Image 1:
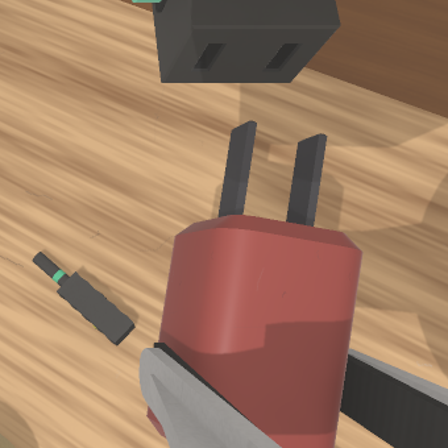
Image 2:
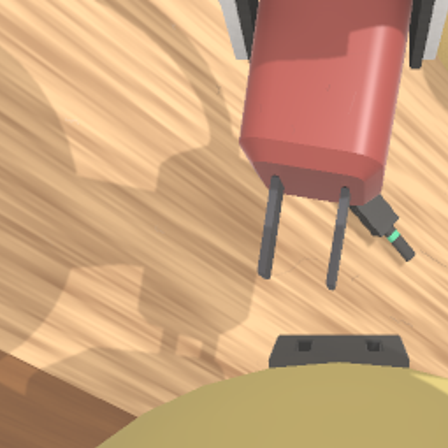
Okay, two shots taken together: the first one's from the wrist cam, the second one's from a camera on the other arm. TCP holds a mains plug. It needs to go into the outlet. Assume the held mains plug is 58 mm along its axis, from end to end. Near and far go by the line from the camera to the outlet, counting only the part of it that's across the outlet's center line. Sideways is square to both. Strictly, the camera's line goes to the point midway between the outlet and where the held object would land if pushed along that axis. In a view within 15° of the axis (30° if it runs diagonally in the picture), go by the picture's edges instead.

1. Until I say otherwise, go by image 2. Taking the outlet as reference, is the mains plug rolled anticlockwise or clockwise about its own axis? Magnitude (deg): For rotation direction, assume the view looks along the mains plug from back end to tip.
clockwise, 4 degrees

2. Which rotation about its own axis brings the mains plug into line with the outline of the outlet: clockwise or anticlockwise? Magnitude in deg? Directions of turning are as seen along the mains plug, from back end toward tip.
anticlockwise, 4 degrees

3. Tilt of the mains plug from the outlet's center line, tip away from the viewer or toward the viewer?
toward

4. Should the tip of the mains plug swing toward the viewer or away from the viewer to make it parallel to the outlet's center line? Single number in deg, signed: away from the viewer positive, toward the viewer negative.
15

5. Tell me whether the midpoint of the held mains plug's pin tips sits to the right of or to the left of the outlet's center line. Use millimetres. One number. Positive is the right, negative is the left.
-7.6

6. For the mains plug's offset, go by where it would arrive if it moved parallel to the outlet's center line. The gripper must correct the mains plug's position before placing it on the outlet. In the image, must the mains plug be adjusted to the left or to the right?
To the right

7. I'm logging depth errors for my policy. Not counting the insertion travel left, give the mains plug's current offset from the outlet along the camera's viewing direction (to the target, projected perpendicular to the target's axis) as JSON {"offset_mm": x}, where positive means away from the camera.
{"offset_mm": 7.8}

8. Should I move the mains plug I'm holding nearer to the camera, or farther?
I should move it nearer.

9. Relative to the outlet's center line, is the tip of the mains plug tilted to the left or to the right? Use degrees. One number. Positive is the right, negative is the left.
-10
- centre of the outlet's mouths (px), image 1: (245, 57)
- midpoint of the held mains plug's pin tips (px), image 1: (278, 131)
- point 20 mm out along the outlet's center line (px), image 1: (262, 162)
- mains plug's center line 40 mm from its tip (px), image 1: (244, 351)
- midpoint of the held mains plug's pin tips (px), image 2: (296, 282)
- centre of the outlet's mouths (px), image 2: (339, 345)
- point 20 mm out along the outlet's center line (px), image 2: (339, 229)
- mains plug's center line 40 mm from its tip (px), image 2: (332, 58)
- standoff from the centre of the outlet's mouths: 10.0 mm
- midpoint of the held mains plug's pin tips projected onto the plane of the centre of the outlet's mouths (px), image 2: (298, 335)
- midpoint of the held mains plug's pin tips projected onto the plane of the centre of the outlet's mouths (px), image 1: (270, 82)

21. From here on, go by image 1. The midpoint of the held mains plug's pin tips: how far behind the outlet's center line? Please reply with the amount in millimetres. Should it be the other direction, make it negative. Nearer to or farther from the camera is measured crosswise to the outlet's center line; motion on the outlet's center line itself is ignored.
10.4
